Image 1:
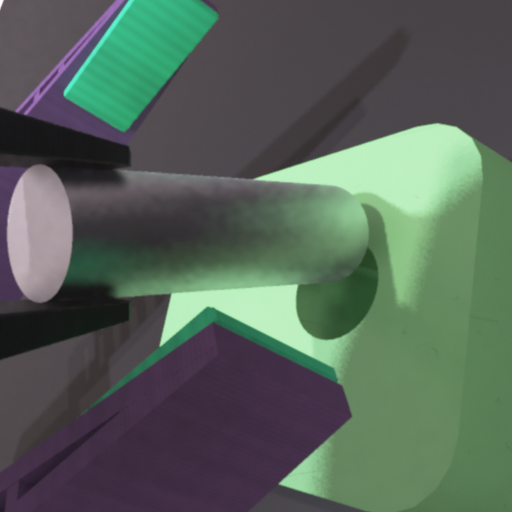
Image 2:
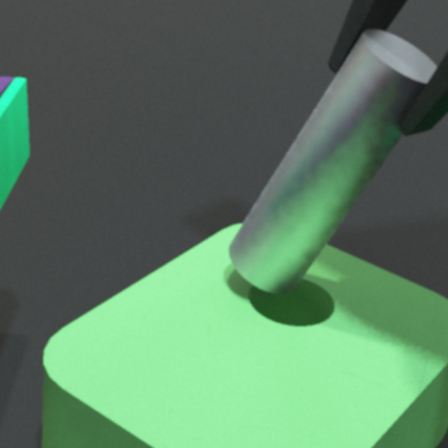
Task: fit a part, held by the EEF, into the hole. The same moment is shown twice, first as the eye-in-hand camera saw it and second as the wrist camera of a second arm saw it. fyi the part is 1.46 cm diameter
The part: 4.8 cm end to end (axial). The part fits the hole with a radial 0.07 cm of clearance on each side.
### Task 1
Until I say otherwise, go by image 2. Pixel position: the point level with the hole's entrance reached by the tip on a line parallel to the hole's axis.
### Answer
(261, 282)

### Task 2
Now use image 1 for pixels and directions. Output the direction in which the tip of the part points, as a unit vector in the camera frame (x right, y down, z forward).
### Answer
[0.82, 0.00, 0.57]

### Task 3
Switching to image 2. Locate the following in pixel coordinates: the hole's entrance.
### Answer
(291, 300)

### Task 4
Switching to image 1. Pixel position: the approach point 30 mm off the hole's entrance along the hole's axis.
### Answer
(170, 218)

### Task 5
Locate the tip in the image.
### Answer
(325, 233)

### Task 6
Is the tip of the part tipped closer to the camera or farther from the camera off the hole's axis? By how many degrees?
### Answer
15° farther

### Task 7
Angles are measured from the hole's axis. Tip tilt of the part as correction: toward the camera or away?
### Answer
As correction, the tip should be tilted 15° toward the camera.

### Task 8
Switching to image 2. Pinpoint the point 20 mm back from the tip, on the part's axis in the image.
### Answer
(316, 185)

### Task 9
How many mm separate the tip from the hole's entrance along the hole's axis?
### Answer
4 mm

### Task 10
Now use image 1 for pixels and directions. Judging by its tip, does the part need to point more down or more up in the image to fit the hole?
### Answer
down

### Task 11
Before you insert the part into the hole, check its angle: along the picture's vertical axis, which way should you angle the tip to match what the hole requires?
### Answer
Down

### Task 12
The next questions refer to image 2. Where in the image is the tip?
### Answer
(263, 264)

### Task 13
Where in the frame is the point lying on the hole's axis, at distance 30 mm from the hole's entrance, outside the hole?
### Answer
(313, 153)

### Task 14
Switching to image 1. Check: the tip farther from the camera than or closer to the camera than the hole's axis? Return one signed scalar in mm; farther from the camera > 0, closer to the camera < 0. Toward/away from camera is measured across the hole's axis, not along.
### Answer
2

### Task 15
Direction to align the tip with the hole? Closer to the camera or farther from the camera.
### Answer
closer

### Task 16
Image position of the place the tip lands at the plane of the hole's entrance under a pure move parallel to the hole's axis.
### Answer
(344, 242)

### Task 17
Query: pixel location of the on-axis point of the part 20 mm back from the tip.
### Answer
(229, 233)

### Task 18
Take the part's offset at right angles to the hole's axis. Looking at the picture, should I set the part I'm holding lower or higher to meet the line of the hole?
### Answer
lower

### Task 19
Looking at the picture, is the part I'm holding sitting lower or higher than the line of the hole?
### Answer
higher

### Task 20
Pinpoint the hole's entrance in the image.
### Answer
(334, 288)

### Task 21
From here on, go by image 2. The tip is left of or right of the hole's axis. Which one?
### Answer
left

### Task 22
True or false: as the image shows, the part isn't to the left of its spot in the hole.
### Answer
False
